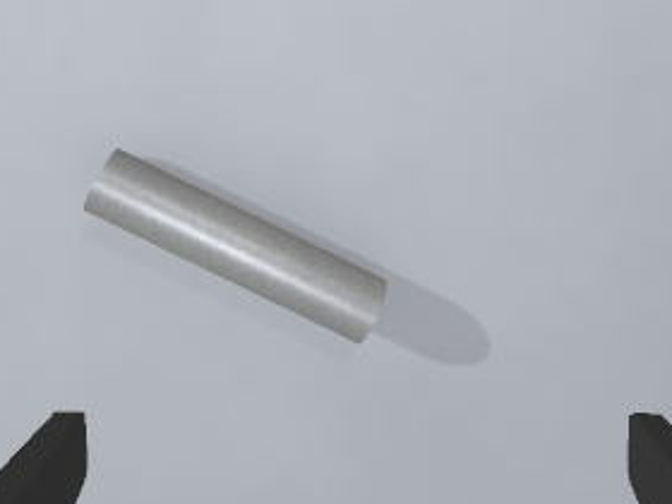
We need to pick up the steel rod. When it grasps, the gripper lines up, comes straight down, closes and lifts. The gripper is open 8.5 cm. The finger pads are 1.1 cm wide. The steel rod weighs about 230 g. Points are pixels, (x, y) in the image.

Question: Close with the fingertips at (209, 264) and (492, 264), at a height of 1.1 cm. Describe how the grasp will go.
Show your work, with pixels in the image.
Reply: Way in: a finger hits the steel rod at (203, 261).
Answer: A finger hits the steel rod on the way in.
